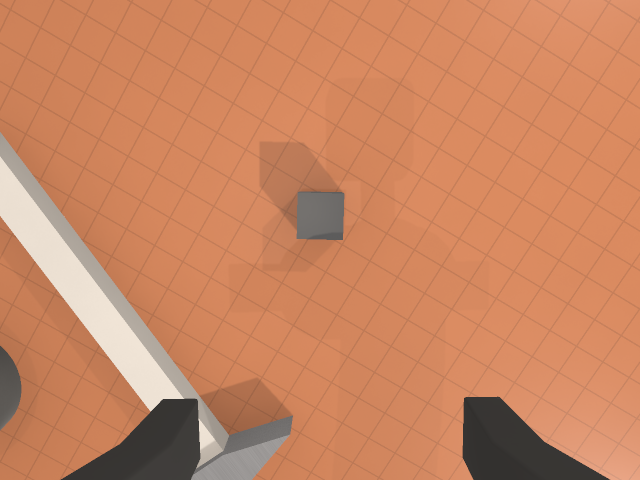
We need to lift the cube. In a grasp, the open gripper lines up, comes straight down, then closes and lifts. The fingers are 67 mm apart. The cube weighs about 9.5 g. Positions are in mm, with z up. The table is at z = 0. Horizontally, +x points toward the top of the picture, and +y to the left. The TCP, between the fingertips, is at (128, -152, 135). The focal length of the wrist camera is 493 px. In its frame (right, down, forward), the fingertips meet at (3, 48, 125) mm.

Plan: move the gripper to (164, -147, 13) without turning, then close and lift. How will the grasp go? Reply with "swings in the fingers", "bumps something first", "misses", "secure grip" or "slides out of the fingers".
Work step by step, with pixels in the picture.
Open fingertips: (252, 233) and (389, 232)
Their height above the table: 13 mm
Way in: clear.
The fingers overlap it by 9 mm from their tips.
Width at the pads: 21 mm
Once gripped, the pads press on it head-on.
Weight: about 9.5 g
Center of mass: (320, 214), 8 mm horizontally from the middle of where it's gripped
The pads can hold that.
Answer: secure grip

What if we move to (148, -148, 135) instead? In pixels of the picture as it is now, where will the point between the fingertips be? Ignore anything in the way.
(316, 349)

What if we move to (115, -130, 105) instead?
(261, 418)

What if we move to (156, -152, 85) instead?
(329, 278)

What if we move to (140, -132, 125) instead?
(257, 367)

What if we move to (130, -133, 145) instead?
(251, 439)

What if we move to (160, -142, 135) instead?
(290, 306)

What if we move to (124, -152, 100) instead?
(329, 385)

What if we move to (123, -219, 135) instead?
(598, 447)
